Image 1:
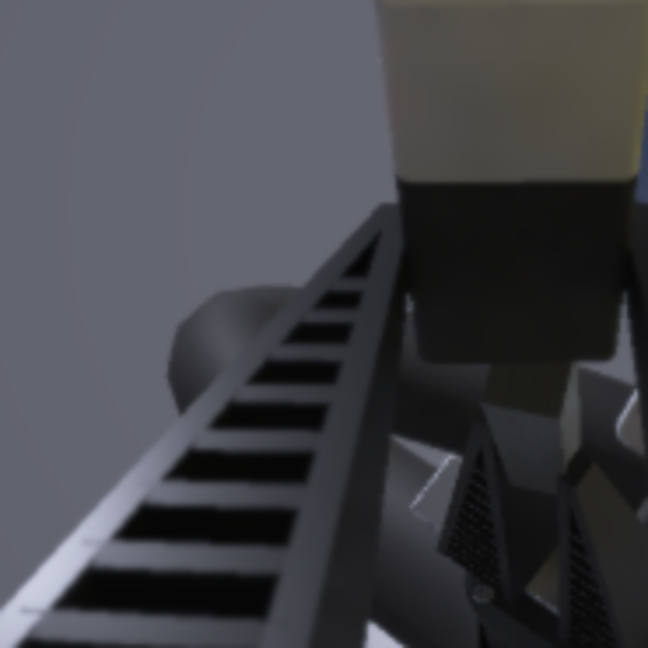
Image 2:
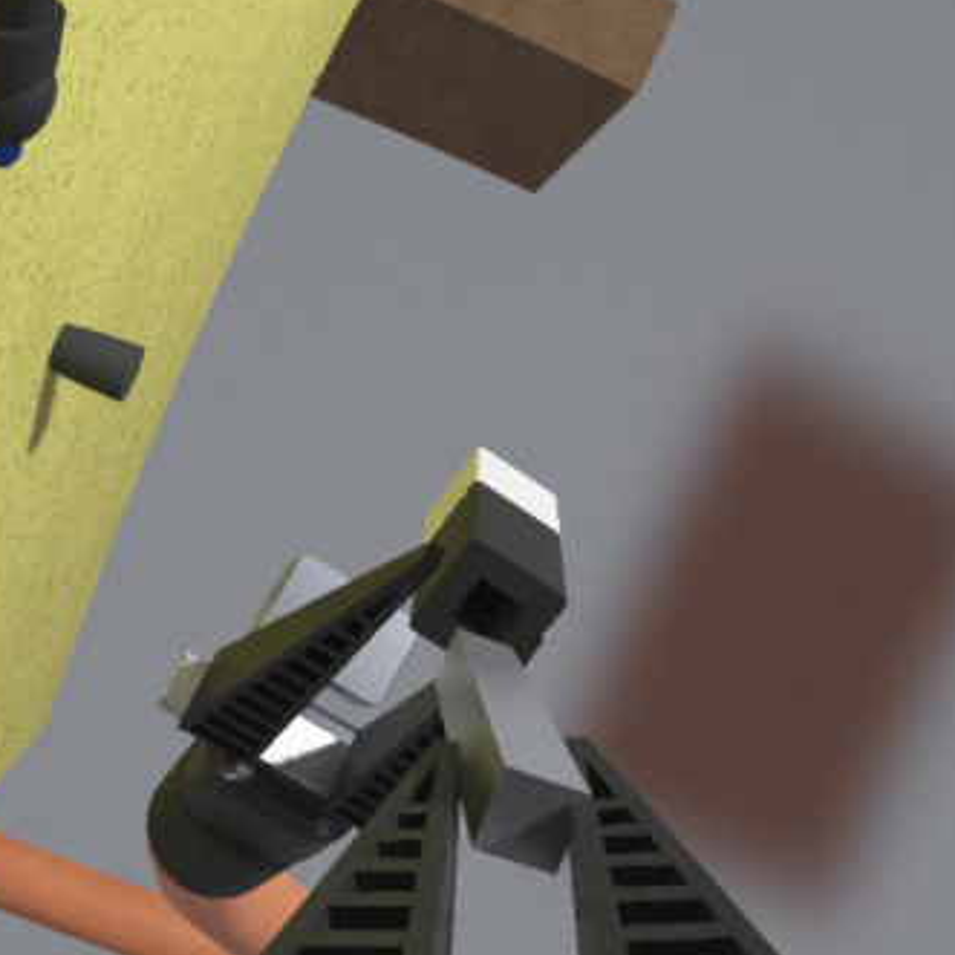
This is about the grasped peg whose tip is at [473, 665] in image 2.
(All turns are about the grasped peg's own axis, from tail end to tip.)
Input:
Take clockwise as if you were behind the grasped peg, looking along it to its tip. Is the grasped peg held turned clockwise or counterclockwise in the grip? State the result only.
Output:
clockwise
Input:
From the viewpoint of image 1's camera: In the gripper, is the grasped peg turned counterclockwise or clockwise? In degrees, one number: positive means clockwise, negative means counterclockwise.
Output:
-23
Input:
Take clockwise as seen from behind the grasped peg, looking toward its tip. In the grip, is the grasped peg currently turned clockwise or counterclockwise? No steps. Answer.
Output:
clockwise
